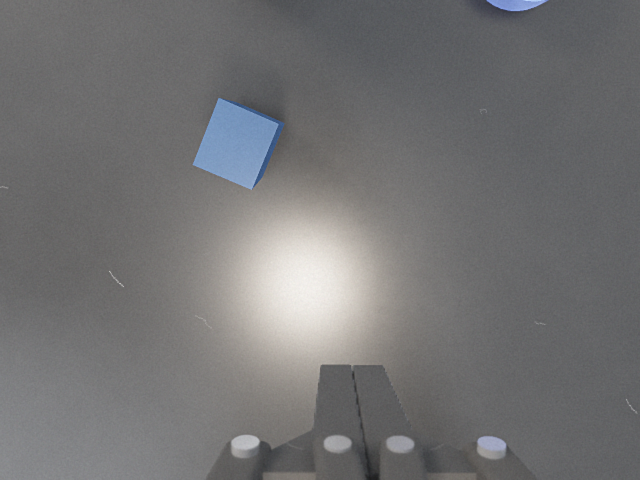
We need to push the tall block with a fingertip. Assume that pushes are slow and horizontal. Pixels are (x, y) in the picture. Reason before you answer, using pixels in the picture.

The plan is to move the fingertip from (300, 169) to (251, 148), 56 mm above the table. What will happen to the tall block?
Center of mass: (243, 142)
The push is 56 mm up, and the edge of the base is 14 mm past the center of mass.
Tipping takes table friction over about 0.2, and most tables have more.
Answer: It starts to tip over.
